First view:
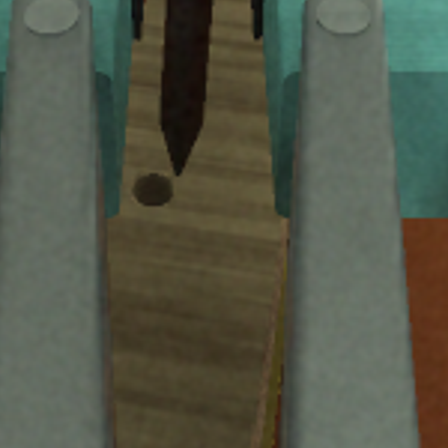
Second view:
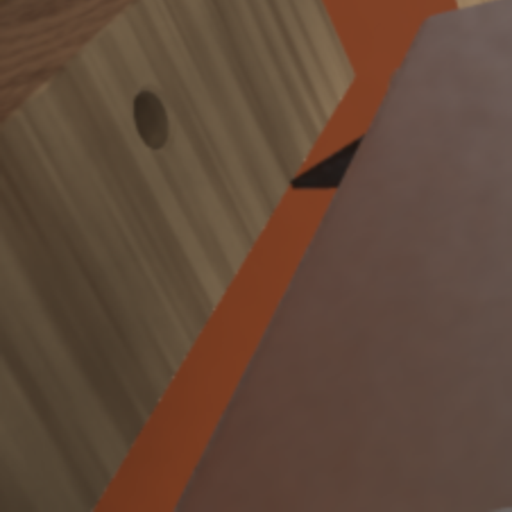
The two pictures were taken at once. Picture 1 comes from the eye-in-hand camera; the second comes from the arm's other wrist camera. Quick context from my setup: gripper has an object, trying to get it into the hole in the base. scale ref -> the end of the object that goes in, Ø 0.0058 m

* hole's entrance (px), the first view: [153, 187]
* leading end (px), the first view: [177, 174]
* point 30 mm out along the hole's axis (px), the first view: [148, 36]
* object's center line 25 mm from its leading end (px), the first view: [188, 12]
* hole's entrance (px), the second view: [155, 118]
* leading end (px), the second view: [292, 184]
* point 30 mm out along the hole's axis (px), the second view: [434, 45]
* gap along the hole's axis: 15.9 mm
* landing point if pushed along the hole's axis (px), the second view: [137, 223]
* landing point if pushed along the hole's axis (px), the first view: [178, 251]
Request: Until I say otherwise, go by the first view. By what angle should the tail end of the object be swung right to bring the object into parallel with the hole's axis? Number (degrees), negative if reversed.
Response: -4
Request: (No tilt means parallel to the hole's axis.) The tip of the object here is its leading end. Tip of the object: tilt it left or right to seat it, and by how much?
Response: Right by 4°
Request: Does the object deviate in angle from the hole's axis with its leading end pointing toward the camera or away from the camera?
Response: toward
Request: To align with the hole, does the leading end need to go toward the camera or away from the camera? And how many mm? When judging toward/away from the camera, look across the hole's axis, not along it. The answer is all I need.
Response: away, 11.2 mm
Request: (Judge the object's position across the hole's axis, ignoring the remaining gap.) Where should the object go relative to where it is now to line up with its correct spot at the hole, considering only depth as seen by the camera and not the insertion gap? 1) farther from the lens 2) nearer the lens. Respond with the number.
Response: 1
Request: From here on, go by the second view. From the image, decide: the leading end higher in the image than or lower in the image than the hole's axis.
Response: lower
